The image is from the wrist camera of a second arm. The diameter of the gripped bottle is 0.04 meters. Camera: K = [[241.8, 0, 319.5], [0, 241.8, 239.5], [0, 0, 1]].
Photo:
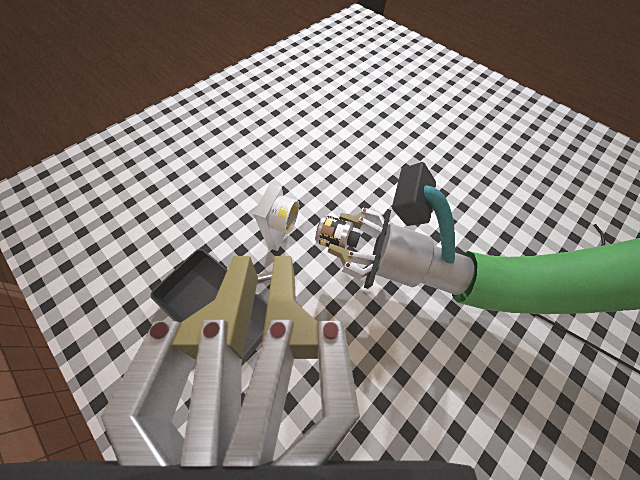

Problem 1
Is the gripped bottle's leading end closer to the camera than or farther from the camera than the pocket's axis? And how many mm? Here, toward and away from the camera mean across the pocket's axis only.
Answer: Can't tell exactly from this view: somewhere between 15 mm closer and 6 mm farther. I'd look again from closer, or from another side.
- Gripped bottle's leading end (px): [320, 228]

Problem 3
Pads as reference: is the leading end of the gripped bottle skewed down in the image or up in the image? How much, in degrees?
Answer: Up, 3 degrees
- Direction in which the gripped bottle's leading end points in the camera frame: [-0.93, -0.30, 0.21]
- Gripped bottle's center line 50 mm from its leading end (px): [356, 240]
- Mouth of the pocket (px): [292, 217]
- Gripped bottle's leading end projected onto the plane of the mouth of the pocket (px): [291, 219]
